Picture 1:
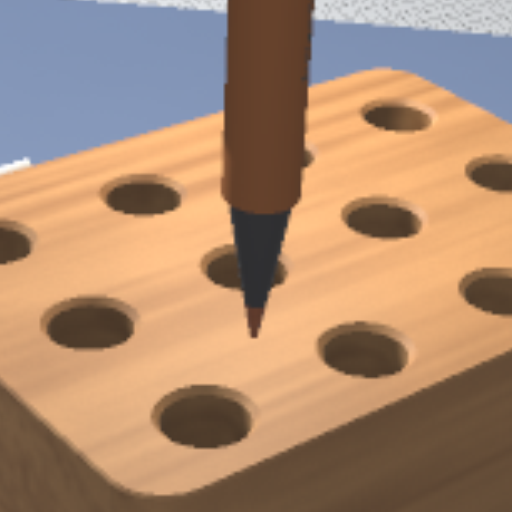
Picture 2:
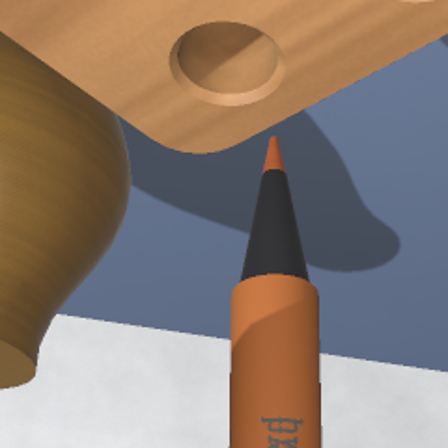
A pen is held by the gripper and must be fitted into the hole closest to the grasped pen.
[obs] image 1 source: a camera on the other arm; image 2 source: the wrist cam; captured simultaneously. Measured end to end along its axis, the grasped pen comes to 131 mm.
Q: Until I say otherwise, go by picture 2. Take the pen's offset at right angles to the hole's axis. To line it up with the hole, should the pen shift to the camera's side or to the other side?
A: the other side

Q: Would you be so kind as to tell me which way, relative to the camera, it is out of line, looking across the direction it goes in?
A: Toward the camera

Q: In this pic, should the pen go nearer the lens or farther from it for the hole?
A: Farther

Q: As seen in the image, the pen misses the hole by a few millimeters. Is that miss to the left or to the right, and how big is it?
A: To the right, 6 mm

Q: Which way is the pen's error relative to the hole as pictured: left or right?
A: Right

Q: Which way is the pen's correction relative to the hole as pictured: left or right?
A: Left
